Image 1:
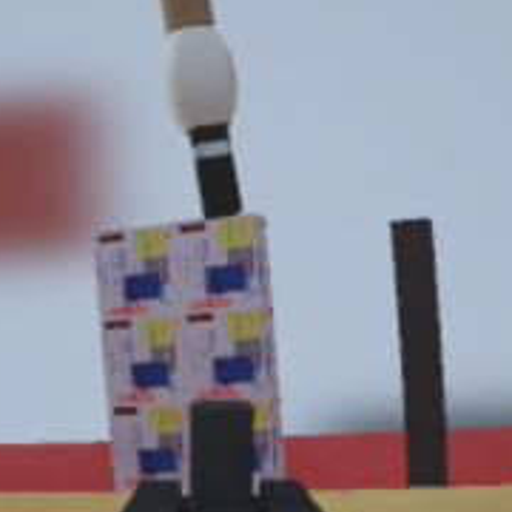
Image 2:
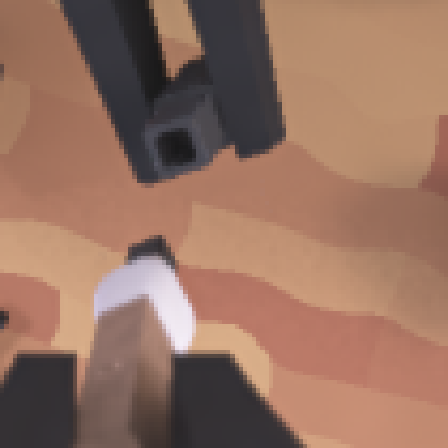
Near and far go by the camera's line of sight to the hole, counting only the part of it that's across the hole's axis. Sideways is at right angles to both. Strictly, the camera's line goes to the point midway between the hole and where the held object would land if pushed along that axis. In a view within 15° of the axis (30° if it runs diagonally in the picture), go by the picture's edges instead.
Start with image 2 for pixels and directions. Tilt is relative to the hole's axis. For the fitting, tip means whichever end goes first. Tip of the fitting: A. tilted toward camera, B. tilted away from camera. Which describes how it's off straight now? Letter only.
B

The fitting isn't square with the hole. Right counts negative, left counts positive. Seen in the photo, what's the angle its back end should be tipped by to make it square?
7°

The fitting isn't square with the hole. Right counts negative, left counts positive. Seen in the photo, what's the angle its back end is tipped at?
-7°

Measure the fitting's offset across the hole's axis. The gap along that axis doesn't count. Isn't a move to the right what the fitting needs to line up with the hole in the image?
No

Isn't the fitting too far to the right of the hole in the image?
Yes

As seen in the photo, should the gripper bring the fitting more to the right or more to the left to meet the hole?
It should bring it more to the left.

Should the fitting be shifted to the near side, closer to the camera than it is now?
Yes
